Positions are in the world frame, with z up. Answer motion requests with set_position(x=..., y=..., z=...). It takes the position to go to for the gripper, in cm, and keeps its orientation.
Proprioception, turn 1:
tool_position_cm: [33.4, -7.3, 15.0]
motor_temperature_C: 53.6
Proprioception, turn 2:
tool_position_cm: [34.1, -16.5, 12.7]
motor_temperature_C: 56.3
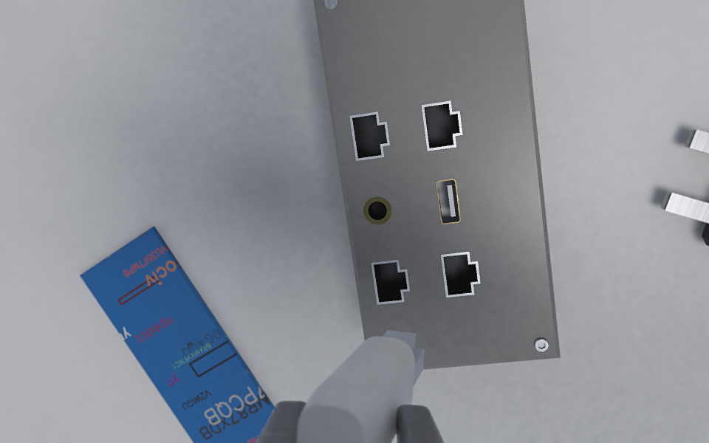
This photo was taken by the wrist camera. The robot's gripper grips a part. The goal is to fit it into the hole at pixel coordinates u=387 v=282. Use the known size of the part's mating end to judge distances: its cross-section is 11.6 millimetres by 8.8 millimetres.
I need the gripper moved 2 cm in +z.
set_position(x=34.1, y=-16.5, z=14.7)

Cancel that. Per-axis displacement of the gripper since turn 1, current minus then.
[0.7, -9.2, -2.3]

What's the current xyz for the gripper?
[34.1, -16.5, 12.7]
